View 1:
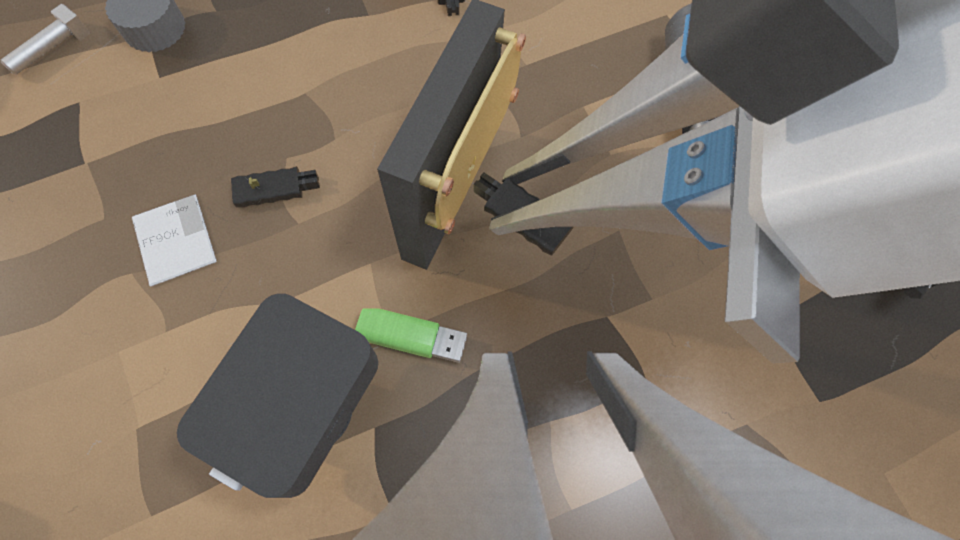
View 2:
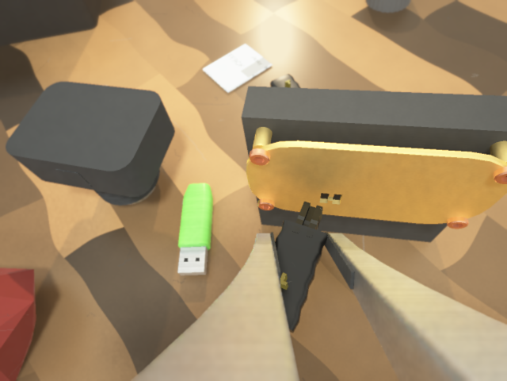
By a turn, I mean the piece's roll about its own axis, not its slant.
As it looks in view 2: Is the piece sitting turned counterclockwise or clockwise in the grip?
counterclockwise
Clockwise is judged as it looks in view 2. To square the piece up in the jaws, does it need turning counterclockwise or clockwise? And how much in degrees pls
8° clockwise
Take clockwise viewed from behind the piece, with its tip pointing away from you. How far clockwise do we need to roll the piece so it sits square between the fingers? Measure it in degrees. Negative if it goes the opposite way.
8
